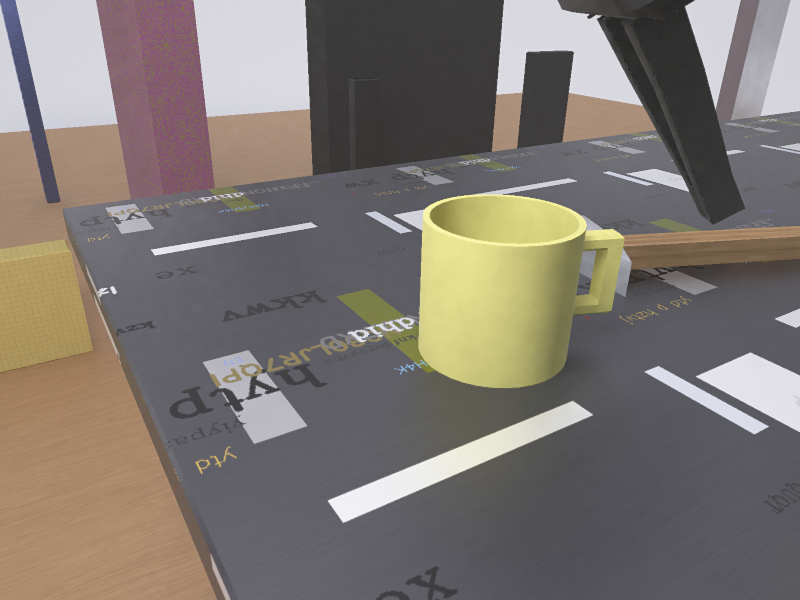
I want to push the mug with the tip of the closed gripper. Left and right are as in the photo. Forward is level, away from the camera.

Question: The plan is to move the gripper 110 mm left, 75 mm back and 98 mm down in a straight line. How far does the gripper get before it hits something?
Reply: About 54 mm
